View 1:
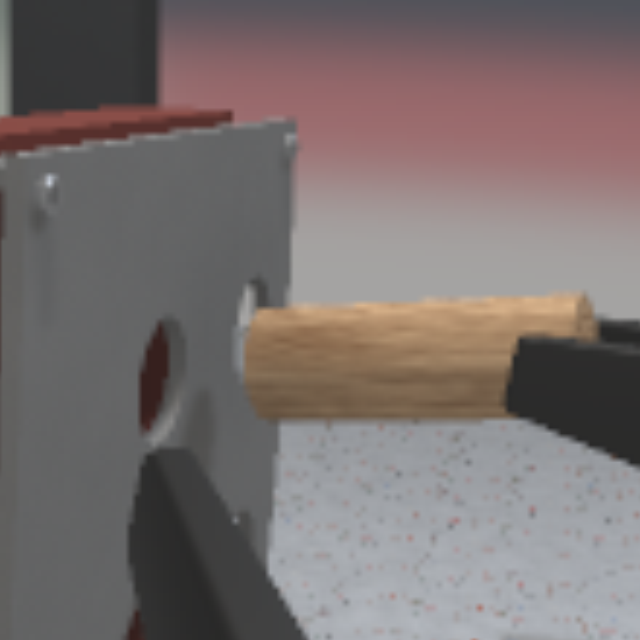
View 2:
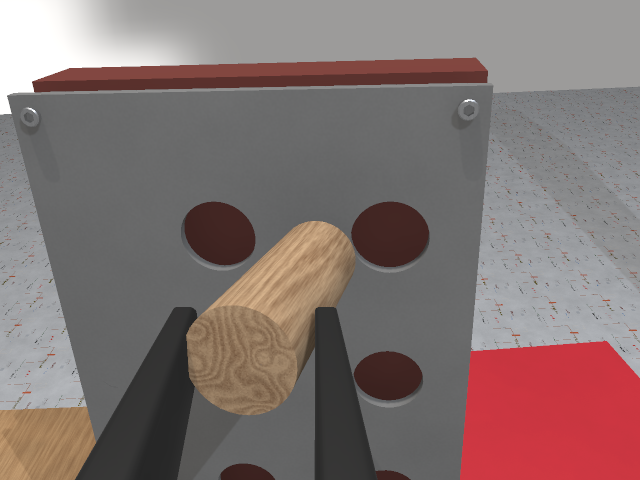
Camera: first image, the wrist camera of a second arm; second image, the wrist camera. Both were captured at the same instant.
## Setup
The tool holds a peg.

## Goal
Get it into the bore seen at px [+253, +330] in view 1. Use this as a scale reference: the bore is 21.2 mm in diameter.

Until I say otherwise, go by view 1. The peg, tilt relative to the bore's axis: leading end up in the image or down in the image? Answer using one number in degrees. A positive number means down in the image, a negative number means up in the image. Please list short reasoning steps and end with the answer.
Leading end at (268, 364)
30 mm back along its center line: (423, 360)
If it were straight, that would be at (428, 385)
The difference has a component of 23.9 px up in the image
At about 5.86 px/mm, that's 23.9 / 5.86 = 4.1 mm
Its tail end leans asin(4.1 / 30) = 8° that way, so its leading end points down in the image
=> 8

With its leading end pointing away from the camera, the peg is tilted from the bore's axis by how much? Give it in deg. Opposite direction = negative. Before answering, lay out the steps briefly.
If it were straight, the peg would be seen about 74° from end-on
It's seen about 65° from end-on
Its tail end leans 74 - 65 = 9° toward the camera, so its leading end points away from the camera
=> 9

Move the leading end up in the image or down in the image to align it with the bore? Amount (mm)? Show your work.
Leading end at (268, 364), bore at (253, 330)
Gap along the axis ≈ 9.2 mm
Pushed straight in, it lands at (220, 357)
Its miss has a component of 31.0 px down in the image
Scale that way ≈ 5.31 px/mm
Offset = 31.0 / 5.31 = 5.8 mm
=> up, 5.8 mm

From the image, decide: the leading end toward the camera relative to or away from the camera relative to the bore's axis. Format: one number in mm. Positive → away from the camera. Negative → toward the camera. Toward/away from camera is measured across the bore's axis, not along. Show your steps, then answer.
View 1: leading end at (268, 364), bore at (253, 330)
View 2: leading end at (317, 258), bore at (389, 238)
Let g be the gap along the axis, d the offset away from view 1's camera, and s the offset downward in view 1
s ≈ 5.8 mm
In view 1 it looks 3.5 mm out along the axis: 0.95 g + 0.3 d = 3.5
In view 2 it looks -18.9 mm across the axis (right is positive): 0.97 d - 0.25 s = -18.9
Solving: g = 9.4 mm, d = -18.0 mm
=> -18.0
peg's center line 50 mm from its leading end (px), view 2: (256, 338)
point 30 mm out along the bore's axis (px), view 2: (391, 294)
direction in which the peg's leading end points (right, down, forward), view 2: [0.23, -0.27, 0.94]
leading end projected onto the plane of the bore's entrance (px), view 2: (320, 243)

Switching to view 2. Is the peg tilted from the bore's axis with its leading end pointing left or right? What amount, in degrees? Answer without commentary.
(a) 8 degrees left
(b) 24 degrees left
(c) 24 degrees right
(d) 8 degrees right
d
